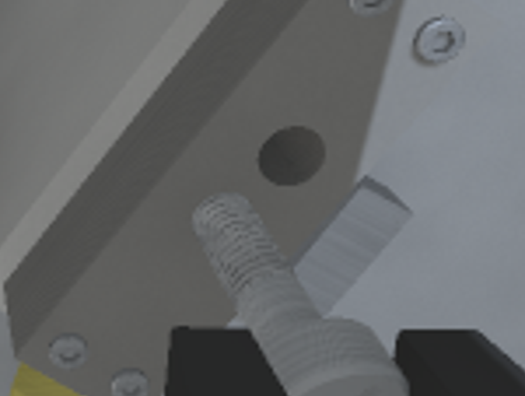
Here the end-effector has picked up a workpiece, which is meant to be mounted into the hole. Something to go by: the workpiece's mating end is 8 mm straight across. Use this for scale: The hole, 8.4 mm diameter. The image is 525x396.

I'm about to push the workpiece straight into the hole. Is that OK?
Not yet. Swing the workpiece's rear end 9° to the left and 13° toward the top of the picture, pivoting on its tip. Shift the workpiece 8.8 mm to the right and 7.0 mm toward the top of the picture. Then push it straight in.
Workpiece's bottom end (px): (220, 215)
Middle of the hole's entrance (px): (291, 156)
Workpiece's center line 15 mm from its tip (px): (267, 294)
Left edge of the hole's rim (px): (258, 155)
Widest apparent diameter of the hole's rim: 69 px
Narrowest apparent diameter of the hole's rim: 57 px
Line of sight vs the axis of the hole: 30°
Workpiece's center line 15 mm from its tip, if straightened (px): (253, 272)
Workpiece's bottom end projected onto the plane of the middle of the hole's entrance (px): (213, 203)
